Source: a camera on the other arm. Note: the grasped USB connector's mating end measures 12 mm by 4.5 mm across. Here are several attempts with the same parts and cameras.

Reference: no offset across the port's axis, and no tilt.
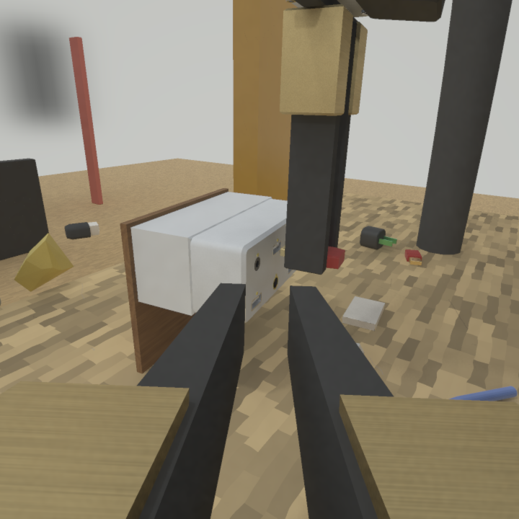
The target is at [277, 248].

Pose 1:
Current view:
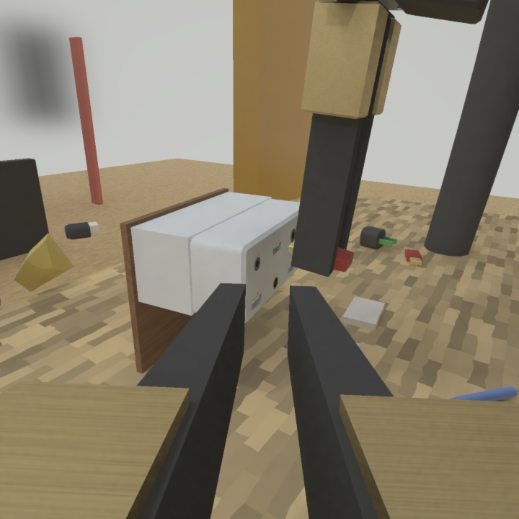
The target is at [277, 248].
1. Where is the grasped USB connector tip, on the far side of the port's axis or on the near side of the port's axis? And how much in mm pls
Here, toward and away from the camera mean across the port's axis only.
Near side, 1 mm
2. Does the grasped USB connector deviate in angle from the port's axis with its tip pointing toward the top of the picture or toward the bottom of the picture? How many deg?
Up, 5.9°

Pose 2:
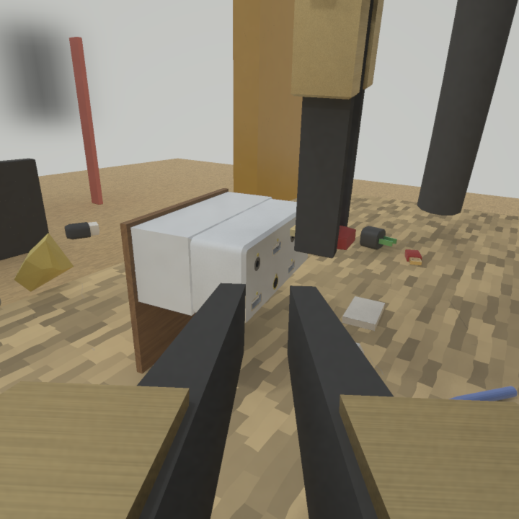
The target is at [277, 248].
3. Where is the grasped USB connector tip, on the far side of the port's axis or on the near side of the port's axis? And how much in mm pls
Far side, 2 mm
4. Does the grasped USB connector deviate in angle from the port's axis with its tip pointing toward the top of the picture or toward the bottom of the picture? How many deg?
Up, 2.5°

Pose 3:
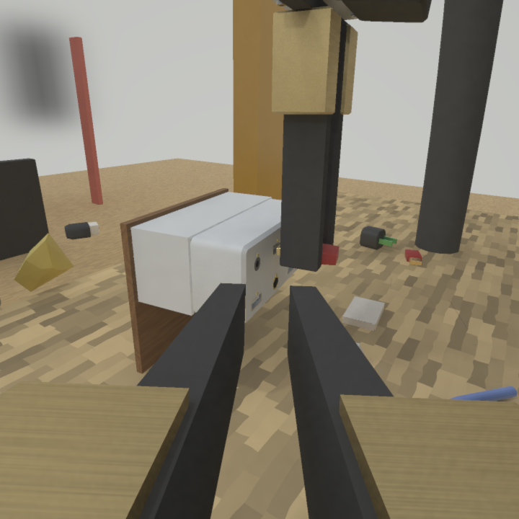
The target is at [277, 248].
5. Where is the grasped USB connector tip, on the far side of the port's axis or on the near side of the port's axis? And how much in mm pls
0 mm
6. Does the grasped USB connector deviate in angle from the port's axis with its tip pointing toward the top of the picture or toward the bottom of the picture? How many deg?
Down, 2.6°

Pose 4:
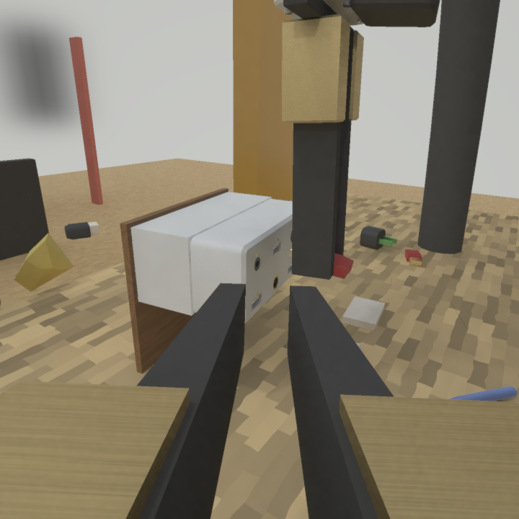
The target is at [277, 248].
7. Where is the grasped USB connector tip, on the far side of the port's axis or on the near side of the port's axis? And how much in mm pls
Far side, 4 mm
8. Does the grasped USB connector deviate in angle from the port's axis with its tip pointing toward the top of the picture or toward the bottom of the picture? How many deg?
Up, 9.4°

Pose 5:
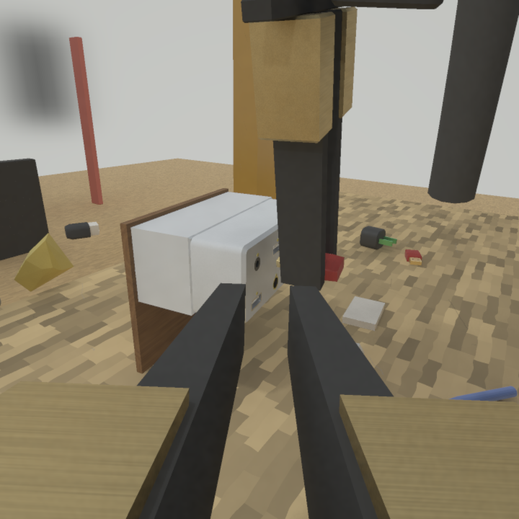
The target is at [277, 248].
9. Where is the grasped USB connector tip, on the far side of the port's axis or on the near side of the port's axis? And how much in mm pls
Near side, 10 mm
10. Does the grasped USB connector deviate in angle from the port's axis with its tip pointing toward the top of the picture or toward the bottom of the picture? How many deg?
0.0°
